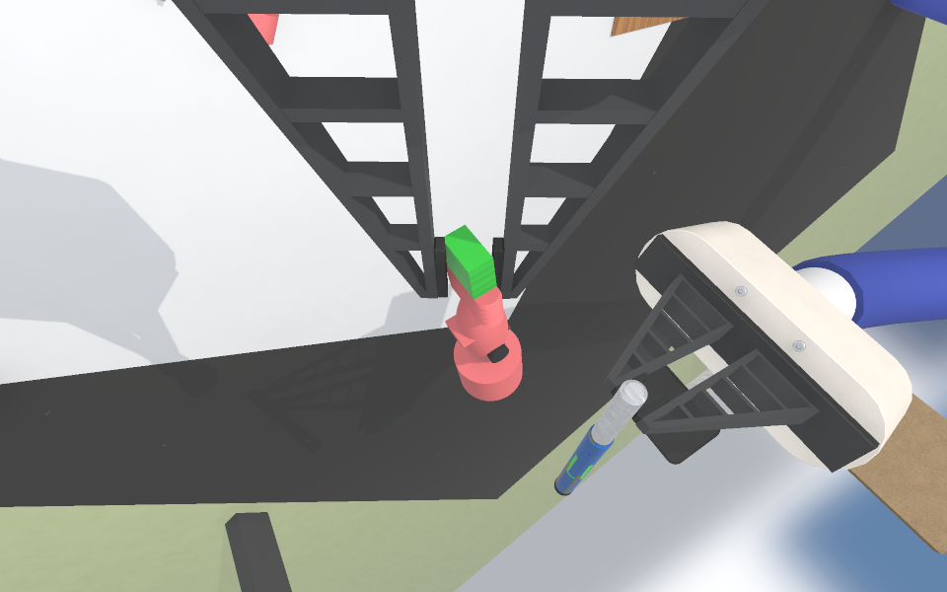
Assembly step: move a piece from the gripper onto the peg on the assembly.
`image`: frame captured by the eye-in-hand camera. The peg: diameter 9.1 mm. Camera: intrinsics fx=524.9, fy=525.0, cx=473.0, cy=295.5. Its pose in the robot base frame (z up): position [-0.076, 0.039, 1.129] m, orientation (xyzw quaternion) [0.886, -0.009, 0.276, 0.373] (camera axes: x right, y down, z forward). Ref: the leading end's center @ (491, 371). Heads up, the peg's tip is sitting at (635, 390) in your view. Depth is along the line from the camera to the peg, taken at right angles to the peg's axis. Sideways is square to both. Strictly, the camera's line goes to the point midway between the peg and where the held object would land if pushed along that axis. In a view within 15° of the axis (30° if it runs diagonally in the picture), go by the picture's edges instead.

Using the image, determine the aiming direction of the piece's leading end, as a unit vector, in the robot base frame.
[0.38, -0.92, -0.09]
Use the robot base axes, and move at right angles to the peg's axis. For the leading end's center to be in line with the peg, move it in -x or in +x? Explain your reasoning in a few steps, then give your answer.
Move right ≈ 45.3 mm, along [0.58, 0.05, 0.81]
Move away from the camera ≈ 15.4 mm, along [0.76, 0.32, -0.56]
x: 45.3 × 0.58 + 15.4 × 0.76 = 38.0 mm
Final answer: +x
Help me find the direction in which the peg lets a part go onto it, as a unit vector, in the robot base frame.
[0.29, -0.95, -0.15]
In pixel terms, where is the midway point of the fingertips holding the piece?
(468, 291)
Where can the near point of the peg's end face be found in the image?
(632, 398)
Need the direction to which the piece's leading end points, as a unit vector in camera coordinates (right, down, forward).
[0.11, 0.52, 0.85]
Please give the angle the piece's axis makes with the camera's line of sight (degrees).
24
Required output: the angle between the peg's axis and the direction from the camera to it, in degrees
27
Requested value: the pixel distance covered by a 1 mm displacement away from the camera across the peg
2.7
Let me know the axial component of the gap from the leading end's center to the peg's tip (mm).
2.9
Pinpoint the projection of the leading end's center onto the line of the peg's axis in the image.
(637, 387)
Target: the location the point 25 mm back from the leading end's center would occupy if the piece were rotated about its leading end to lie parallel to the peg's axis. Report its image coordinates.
(494, 337)
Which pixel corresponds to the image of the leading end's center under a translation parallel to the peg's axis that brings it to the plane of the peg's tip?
(490, 374)
